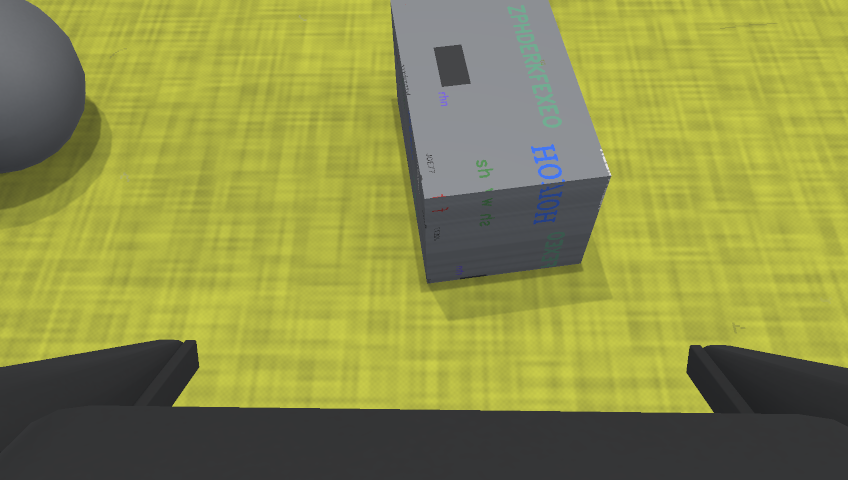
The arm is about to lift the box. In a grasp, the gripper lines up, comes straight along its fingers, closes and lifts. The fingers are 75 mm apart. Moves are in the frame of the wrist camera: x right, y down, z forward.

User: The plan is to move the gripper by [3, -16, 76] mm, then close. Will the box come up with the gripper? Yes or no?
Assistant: No
